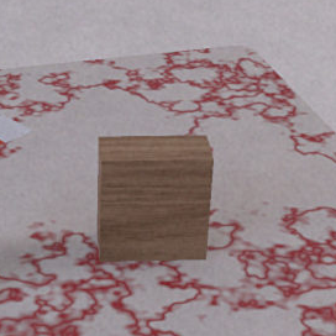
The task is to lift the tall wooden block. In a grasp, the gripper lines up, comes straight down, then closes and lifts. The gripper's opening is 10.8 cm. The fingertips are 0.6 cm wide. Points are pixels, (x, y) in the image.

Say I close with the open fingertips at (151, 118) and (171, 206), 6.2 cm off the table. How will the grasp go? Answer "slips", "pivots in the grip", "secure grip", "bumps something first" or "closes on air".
secure grip
